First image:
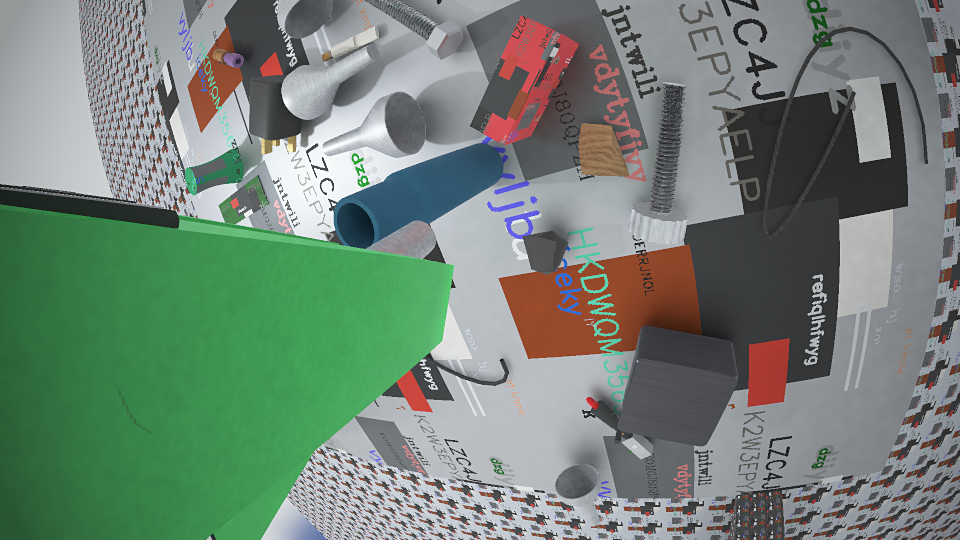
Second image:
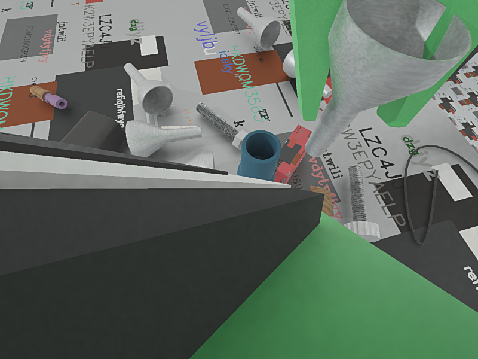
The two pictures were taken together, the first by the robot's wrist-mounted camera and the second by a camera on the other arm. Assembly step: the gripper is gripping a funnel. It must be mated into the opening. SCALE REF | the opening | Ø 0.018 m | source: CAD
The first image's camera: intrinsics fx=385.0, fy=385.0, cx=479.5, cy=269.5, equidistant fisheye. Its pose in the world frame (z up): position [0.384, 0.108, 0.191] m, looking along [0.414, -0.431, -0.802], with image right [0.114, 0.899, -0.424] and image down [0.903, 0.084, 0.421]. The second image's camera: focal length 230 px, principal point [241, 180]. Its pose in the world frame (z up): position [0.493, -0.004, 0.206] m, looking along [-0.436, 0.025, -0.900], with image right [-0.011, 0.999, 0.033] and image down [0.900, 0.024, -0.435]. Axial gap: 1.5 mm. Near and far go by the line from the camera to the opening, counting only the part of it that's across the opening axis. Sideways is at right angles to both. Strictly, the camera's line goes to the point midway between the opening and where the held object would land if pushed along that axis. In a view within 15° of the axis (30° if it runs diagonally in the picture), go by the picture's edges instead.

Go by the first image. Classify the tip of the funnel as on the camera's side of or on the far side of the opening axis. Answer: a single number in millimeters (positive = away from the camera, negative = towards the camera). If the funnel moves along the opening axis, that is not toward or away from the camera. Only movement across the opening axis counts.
-25.7
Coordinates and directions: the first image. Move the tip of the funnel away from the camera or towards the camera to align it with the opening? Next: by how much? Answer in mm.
away, 25.7 mm
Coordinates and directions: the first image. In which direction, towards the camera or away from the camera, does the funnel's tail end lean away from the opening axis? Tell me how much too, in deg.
towards, 4°
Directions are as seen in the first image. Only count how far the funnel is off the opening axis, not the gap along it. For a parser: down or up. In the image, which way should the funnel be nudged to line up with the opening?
up
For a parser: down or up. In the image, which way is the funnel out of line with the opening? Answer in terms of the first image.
down
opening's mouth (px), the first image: [354, 227]
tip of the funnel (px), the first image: [420, 237]
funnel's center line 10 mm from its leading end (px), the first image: [403, 249]
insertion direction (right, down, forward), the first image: [0.42, -0.42, 0.80]
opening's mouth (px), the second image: [261, 145]
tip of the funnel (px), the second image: [314, 148]
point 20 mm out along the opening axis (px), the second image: [266, 122]
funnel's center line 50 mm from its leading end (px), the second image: [368, 71]
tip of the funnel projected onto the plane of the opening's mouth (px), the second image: [313, 150]
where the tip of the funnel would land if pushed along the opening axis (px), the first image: [423, 235]
